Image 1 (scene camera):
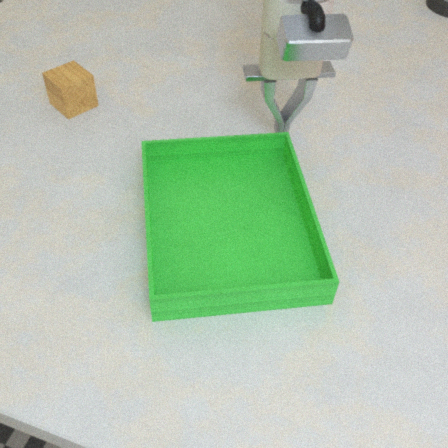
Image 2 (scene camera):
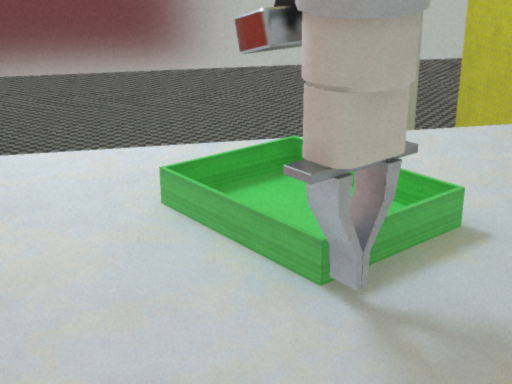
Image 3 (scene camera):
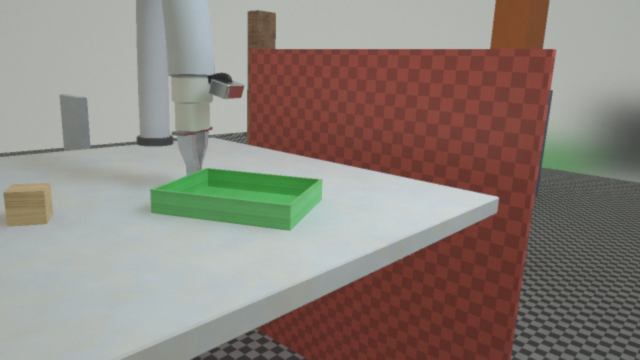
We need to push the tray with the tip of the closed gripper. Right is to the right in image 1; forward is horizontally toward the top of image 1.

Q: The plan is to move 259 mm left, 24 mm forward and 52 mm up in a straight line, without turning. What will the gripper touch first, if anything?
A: Nothing
